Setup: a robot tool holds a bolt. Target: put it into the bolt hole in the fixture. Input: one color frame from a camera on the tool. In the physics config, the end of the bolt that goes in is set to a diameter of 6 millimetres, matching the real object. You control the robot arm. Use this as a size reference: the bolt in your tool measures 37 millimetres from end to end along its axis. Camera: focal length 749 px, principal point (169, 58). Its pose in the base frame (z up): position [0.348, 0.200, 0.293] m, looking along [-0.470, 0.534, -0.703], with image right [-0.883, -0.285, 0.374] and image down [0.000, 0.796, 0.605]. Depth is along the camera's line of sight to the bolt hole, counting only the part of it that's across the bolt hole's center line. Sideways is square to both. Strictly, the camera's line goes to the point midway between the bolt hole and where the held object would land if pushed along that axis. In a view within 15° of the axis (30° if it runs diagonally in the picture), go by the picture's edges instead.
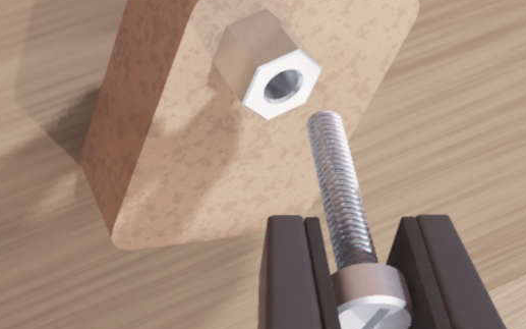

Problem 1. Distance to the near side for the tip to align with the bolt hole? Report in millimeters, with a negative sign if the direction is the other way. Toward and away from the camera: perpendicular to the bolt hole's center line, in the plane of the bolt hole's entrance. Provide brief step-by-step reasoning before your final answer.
Tip at (323, 121), bolt hole at (283, 86)
Gap along the axis ≈ 12.5 mm
Pushed straight in, it lands at (287, 75)
Its miss has a component of 6.6 px to the near side
Scale that way ≈ 3.45 px/mm
Offset = 6.6 / 3.45 = 1.9 mm
Answer: -1.9

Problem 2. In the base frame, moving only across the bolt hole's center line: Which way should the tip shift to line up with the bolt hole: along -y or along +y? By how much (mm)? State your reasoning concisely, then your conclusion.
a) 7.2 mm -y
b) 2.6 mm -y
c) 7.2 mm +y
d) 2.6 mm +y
Move right ≈ -1.8 mm, along [-0.65, -0.76, 0.00]
Move to the far side ≈ 1.9 mm, along [-0.76, 0.65, 0.00]
y: -1.8 × -0.76 + 1.9 × 0.65 = 2.6 mm
Answer: d

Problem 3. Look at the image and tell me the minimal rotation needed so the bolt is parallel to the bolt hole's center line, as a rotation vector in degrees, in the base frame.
[6, -20, 0]

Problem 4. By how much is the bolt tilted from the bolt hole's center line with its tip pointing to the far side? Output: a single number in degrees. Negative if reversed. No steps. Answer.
+12

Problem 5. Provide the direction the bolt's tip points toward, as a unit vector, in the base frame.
[-0.35, -0.10, -0.93]

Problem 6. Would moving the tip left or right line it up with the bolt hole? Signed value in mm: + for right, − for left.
-1.8

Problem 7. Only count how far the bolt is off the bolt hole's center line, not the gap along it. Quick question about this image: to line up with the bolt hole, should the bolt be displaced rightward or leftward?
It should be displaced leftward.

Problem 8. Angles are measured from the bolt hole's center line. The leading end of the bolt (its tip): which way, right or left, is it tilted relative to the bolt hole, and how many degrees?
Right, 18°

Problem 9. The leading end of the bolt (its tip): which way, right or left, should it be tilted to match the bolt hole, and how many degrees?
Left, 18°

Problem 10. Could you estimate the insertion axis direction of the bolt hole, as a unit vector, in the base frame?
[0.00, 0.00, -1.00]

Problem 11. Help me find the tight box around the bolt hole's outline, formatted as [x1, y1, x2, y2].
[265, 71, 300, 101]

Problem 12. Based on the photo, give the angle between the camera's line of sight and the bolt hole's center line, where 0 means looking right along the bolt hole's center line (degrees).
52

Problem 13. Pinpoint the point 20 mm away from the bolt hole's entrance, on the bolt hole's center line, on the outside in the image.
(342, 164)

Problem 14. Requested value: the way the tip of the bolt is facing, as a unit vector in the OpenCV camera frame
[-0.01, -0.65, 0.76]

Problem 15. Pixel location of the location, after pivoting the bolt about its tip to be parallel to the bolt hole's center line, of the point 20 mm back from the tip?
(393, 210)

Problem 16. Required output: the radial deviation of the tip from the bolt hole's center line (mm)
2.6
